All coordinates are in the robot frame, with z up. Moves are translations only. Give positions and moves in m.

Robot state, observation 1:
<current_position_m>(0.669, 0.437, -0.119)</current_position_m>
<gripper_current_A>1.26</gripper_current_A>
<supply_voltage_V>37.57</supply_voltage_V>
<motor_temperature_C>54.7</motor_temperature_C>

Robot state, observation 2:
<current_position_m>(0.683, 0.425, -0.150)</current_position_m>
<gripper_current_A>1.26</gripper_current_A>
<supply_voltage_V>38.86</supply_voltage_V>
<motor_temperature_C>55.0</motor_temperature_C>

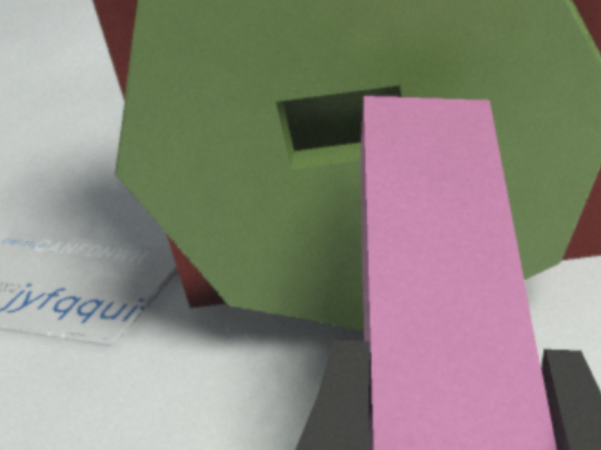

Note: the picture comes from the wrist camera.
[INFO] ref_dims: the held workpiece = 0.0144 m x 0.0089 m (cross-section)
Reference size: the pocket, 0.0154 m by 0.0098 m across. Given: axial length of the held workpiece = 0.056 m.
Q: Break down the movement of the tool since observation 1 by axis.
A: (0.014, -0.012, -0.031)
